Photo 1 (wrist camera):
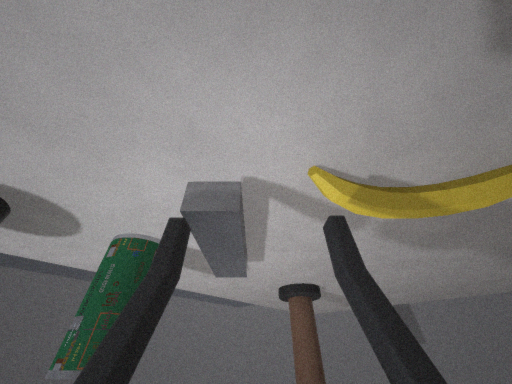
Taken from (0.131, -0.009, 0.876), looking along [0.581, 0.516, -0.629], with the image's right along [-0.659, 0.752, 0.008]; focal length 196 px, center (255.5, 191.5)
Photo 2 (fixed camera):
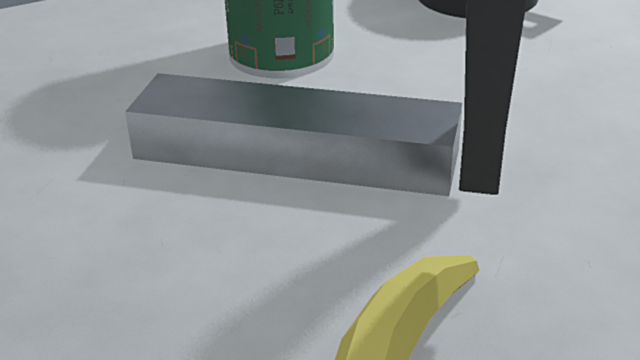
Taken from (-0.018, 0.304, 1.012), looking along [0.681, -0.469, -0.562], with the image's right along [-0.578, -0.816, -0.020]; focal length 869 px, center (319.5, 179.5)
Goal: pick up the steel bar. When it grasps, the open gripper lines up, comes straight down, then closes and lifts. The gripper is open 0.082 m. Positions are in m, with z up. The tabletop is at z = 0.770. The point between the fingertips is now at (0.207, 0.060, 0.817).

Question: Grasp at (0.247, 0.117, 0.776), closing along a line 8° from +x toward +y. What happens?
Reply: A finger hits the steel bar on the way in.
